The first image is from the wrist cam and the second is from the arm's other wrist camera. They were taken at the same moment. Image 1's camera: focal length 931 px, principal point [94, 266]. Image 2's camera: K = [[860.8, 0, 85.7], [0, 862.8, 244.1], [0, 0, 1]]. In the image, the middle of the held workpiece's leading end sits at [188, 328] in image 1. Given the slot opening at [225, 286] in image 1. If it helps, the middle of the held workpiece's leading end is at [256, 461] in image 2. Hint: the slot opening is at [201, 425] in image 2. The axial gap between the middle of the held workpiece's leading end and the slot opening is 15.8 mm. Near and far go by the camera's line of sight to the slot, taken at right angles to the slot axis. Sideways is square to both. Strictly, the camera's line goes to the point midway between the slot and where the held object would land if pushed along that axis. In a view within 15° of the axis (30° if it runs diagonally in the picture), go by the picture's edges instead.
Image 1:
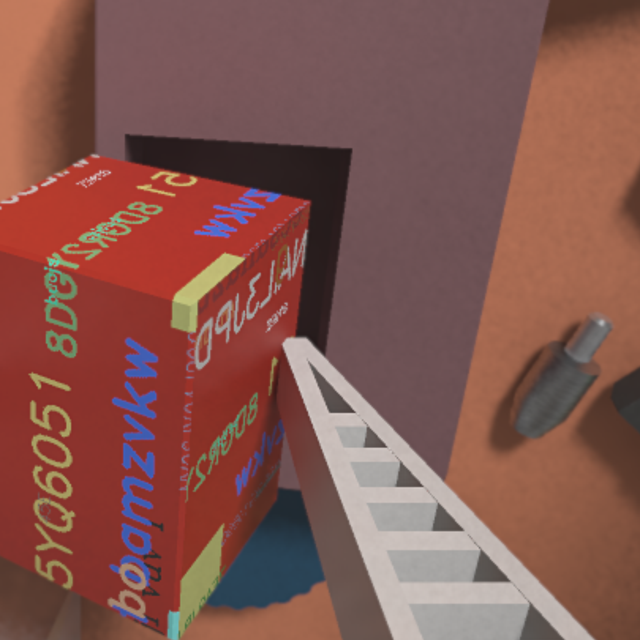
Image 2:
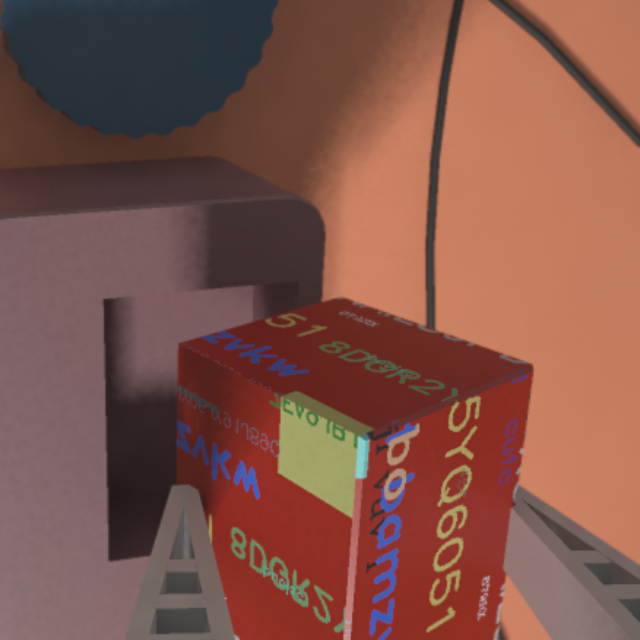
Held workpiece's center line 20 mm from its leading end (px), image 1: [127, 384]
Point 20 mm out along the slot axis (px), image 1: [217, 343]
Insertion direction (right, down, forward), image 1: [0.19, -0.44, 0.88]
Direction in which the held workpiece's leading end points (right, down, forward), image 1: [0.54, -0.37, 0.76]
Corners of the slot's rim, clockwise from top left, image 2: [103, 298], [298, 281], [286, 535], [108, 562]
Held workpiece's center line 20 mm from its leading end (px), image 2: [343, 515]
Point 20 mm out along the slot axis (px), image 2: [237, 478]
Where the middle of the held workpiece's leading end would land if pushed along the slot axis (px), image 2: [226, 420]
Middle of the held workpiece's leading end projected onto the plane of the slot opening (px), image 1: [197, 285]
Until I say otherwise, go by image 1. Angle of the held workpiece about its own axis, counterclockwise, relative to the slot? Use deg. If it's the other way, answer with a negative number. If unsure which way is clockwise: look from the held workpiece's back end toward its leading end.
0
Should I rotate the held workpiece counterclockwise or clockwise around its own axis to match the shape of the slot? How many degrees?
0°
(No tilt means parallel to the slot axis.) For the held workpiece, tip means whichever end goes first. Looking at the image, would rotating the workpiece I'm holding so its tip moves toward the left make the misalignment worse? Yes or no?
No
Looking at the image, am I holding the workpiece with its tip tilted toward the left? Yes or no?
No
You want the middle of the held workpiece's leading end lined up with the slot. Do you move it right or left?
Right
